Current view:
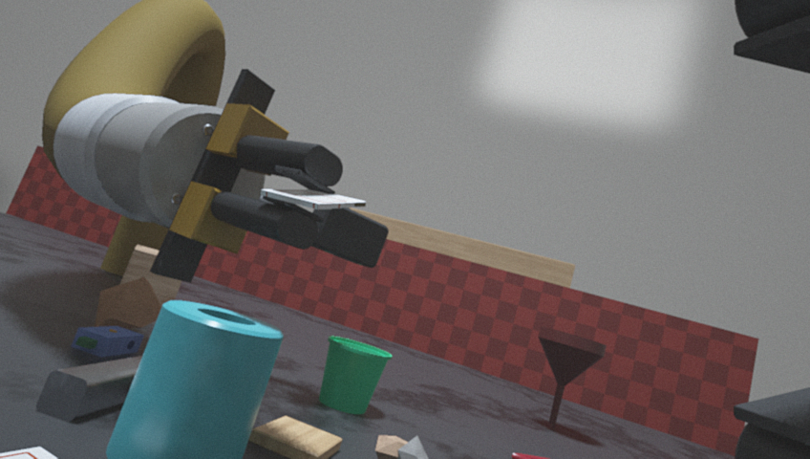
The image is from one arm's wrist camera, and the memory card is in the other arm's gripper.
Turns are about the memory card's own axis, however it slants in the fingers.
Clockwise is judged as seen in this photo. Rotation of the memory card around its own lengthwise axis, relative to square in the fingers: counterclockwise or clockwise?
Counterclockwise

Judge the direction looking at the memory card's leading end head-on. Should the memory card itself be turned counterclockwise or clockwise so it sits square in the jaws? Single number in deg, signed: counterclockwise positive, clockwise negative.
-23
